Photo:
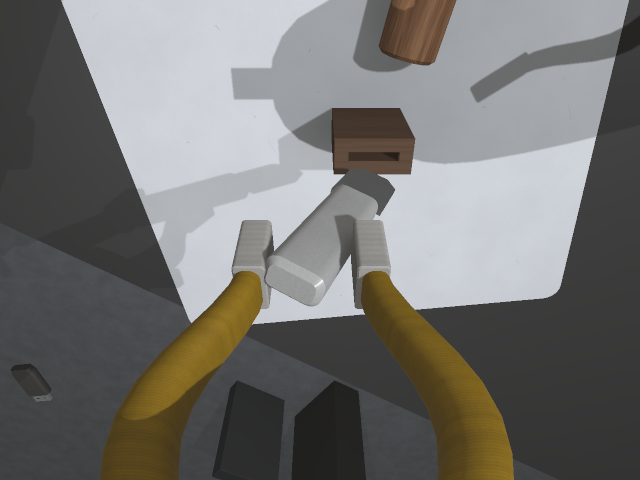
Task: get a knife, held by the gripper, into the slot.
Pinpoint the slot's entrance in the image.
(373, 157)
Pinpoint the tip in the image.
(376, 175)
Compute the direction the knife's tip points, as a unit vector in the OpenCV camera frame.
[0.36, -0.43, 0.83]
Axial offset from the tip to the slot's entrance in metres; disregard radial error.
0.0145 m
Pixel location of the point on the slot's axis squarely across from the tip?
(376, 169)
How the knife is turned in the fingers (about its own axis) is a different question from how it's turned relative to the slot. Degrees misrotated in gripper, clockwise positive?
+19°
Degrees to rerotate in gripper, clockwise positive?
-19°
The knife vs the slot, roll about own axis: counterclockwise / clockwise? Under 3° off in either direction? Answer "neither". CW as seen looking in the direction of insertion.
clockwise
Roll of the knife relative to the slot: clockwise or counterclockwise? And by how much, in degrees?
17° clockwise
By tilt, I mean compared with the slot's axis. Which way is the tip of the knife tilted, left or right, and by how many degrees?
Right, 18 degrees
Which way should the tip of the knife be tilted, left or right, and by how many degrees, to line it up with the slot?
Left, 18 degrees
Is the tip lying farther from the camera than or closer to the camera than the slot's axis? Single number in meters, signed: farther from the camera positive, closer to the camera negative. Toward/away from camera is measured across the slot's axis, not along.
0.0028
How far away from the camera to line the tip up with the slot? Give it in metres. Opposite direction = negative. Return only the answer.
-0.0028
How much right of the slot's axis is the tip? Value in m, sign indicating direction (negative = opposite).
-0.0008
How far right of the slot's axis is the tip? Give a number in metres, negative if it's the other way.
-0.0008
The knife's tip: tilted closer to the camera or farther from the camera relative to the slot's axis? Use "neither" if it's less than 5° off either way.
farther
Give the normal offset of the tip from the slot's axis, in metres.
0.0029
